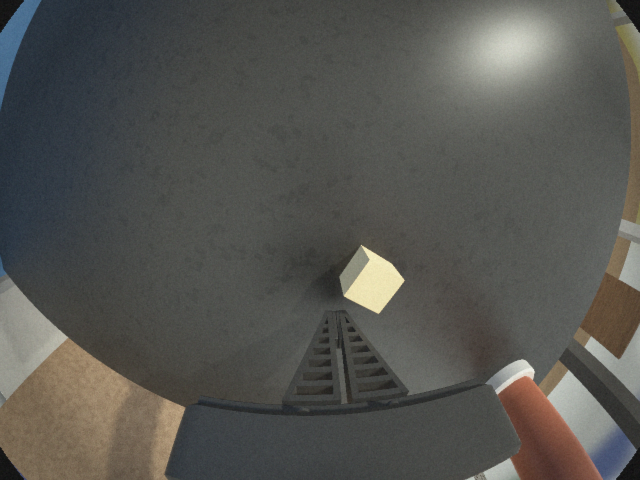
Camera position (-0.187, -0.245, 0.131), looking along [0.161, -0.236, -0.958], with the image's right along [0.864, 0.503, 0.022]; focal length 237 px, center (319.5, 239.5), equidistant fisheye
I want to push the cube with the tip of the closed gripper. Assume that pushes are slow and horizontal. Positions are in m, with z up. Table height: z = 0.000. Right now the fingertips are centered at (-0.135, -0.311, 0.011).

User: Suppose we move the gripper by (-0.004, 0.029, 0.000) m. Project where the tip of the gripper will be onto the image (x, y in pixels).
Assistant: (355, 275)

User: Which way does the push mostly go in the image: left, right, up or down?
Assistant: up

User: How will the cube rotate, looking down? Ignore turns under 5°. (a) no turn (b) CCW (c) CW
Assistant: c

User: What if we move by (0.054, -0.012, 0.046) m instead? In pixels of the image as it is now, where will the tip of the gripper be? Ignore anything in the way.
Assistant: (408, 405)

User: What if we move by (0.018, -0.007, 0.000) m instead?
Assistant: (352, 334)

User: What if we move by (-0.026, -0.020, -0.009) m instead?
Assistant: (282, 313)

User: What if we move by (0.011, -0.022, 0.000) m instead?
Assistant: (332, 345)
